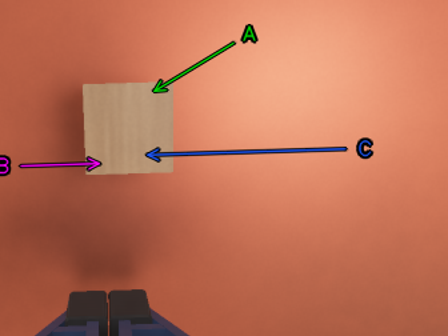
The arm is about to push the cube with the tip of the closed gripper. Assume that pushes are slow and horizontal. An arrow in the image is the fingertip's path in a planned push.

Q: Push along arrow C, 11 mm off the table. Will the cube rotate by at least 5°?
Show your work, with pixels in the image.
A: The push goes from (345, 148) to (147, 155).
In the image, it goes mostly left.
The center of mass is at (126, 127).
The push's line passes below the center of mass.
Pushing left, below the center of mass, turns it clockwise.
Answer: Yes
